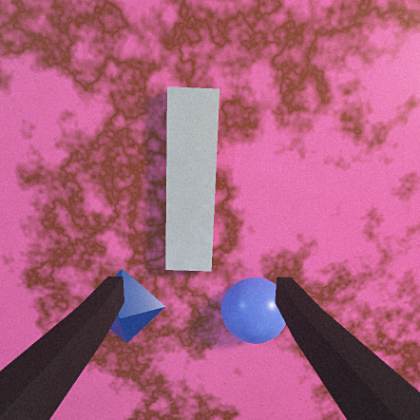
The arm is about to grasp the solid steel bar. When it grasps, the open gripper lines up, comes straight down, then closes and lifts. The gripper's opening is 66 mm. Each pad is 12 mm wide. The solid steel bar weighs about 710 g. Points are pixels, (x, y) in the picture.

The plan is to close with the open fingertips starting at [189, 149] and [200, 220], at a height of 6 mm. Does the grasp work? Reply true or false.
false
